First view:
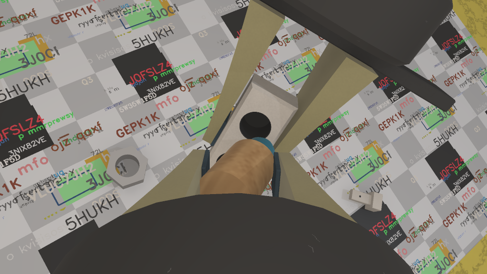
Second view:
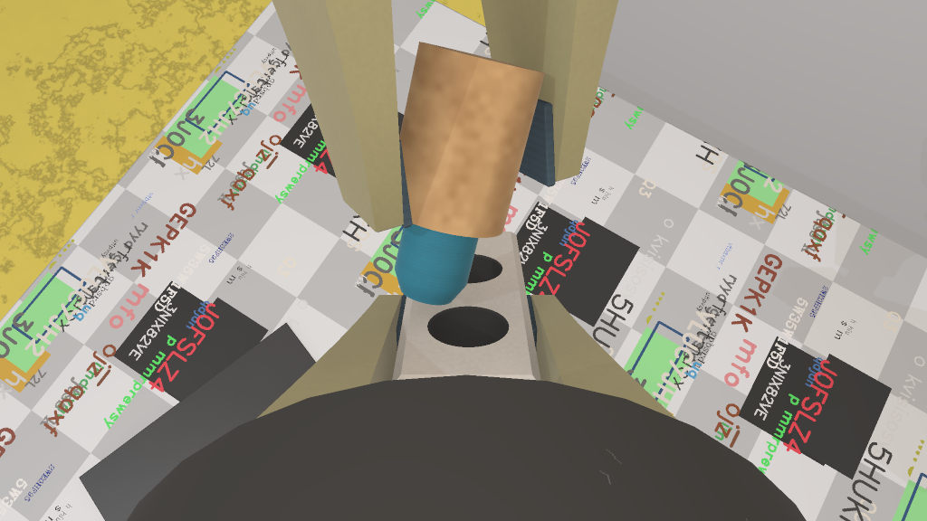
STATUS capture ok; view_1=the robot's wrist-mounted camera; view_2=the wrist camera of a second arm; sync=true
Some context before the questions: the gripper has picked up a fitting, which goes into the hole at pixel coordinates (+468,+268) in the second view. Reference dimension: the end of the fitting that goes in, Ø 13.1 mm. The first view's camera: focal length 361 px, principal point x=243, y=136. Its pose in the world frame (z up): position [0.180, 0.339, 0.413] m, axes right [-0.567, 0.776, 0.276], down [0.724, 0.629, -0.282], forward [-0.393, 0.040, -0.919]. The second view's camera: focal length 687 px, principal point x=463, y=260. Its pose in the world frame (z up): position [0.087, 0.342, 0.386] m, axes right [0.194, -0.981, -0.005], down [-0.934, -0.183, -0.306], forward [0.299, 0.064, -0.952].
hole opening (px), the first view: x=230, y=165
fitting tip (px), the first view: x=263, y=147
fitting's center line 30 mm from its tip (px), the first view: x=236, y=181
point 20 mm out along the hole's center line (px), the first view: x=223, y=189
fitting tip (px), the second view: x=426, y=293
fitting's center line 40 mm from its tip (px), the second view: x=479, y=67
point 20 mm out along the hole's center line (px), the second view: x=468, y=173
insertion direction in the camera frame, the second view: [0.00, 0.91, 0.42]
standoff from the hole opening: 3.4 mm
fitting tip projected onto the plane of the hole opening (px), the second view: x=427, y=310
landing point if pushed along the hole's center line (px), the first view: x=263, y=144
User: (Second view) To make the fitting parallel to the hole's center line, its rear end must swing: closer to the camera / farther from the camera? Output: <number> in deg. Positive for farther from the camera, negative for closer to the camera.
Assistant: -7
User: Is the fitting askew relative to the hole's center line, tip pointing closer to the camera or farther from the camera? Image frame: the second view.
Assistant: closer
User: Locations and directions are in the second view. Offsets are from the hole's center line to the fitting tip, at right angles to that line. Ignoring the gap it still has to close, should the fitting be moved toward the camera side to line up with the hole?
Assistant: No
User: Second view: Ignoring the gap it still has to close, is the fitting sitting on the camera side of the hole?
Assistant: Yes
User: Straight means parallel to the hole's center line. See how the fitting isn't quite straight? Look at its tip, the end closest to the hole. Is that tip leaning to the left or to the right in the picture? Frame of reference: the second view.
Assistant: Left
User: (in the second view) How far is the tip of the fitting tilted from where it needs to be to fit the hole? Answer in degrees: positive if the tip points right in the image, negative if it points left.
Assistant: -14°
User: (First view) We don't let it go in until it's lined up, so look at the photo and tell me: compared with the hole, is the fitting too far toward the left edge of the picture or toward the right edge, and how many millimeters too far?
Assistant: Toward the right edge, 12.5 mm
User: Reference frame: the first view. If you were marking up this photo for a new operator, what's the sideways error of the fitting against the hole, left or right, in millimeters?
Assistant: Right, 12.5 mm
